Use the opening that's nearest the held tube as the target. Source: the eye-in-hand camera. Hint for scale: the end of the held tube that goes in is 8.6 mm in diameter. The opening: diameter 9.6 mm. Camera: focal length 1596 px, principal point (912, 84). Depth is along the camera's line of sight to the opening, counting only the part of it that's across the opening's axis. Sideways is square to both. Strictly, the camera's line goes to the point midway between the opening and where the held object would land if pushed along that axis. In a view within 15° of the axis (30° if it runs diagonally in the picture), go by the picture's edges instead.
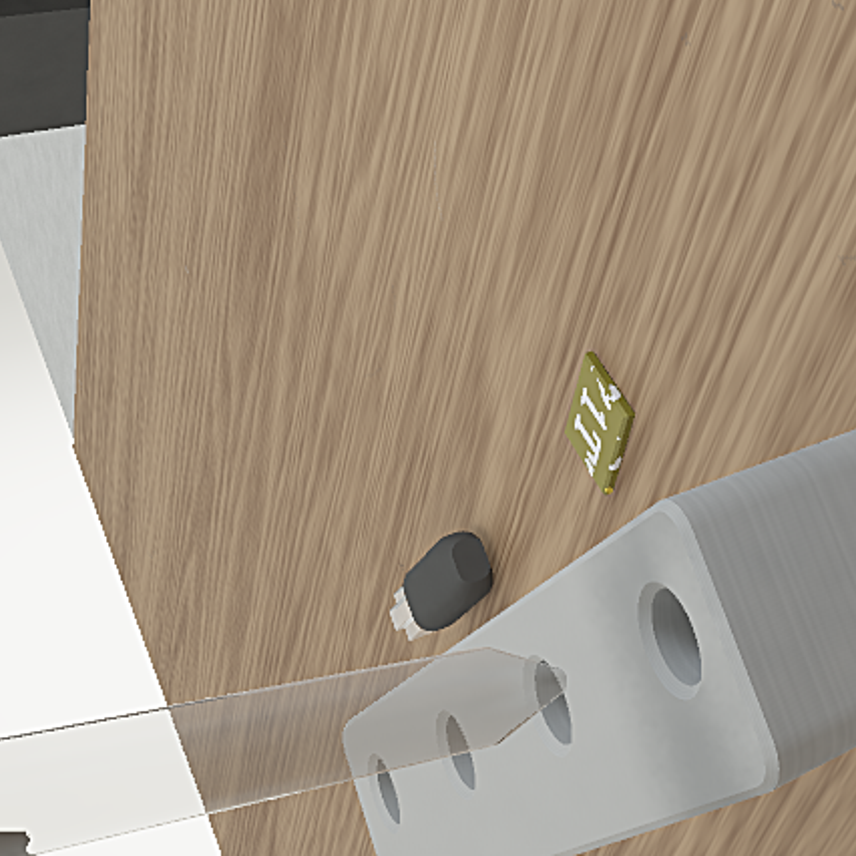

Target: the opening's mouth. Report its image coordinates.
(668, 640)

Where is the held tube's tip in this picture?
(560, 680)

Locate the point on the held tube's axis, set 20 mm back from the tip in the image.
(359, 723)

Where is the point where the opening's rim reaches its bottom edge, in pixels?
(685, 689)

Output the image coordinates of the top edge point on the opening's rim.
(652, 592)

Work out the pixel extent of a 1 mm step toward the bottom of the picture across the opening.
10.7

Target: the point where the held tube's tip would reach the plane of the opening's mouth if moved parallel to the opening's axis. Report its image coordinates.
(657, 639)

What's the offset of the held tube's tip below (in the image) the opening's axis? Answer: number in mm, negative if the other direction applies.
-0.5

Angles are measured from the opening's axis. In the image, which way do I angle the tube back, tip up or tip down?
Tip up

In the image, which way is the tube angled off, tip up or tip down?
Tip down

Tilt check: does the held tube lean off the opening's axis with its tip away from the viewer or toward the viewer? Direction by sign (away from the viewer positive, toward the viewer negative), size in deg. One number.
12

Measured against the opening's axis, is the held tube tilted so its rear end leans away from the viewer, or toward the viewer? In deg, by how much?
toward, 12°

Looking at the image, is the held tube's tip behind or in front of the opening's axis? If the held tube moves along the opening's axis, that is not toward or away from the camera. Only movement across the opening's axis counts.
behind
